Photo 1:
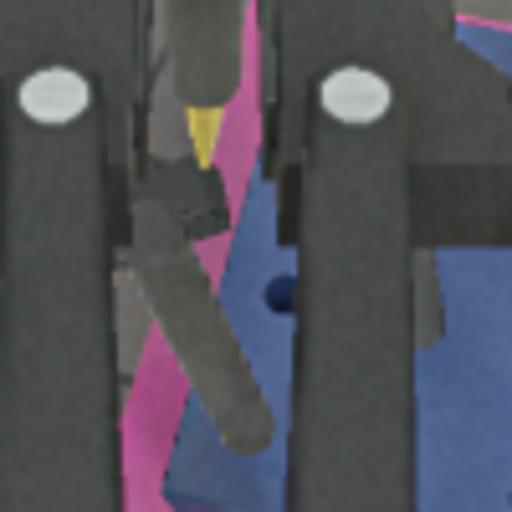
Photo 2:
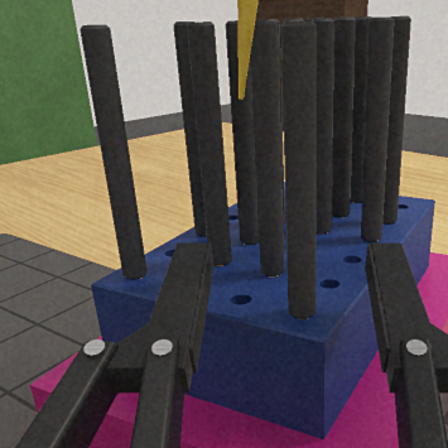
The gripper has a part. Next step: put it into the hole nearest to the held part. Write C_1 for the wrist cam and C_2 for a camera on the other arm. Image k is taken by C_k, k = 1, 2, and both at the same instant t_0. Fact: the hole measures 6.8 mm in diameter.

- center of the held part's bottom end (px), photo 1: [204, 163]
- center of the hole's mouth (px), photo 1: [285, 295]
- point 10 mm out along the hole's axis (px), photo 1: [276, 272]
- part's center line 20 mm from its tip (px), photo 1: [204, 107]
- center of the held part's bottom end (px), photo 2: [241, 98]
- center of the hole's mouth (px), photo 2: [240, 299]
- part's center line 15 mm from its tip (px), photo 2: [245, 36]
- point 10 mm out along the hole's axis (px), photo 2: [238, 271]
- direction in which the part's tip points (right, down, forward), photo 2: [-0.10, 0.95, 0.29]
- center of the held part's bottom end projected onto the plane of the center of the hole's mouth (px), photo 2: [253, 304]
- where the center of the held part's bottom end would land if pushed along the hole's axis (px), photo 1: [271, 324]
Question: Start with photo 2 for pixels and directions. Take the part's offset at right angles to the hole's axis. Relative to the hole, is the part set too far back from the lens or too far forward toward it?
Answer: Too far forward toward the lens, 3 mm.
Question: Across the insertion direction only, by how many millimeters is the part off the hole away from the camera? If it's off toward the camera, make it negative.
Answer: -3 mm
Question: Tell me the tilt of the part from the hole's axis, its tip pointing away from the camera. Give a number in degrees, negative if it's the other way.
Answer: -8
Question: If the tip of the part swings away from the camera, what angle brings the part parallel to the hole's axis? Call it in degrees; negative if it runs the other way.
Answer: +8
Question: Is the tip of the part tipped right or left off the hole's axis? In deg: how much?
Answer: 8 degrees left
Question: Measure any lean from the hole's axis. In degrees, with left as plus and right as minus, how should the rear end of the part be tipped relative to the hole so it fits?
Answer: +8°
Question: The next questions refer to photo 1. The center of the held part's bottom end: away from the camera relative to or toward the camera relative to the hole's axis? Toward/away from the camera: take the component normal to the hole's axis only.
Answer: toward
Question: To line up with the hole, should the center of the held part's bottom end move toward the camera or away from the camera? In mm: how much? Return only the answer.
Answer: 3 mm away
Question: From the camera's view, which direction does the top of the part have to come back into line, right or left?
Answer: Left
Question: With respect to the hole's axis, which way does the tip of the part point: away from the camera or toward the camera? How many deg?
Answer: 8 degrees away
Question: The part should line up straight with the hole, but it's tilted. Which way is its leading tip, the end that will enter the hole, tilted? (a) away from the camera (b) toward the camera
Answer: a
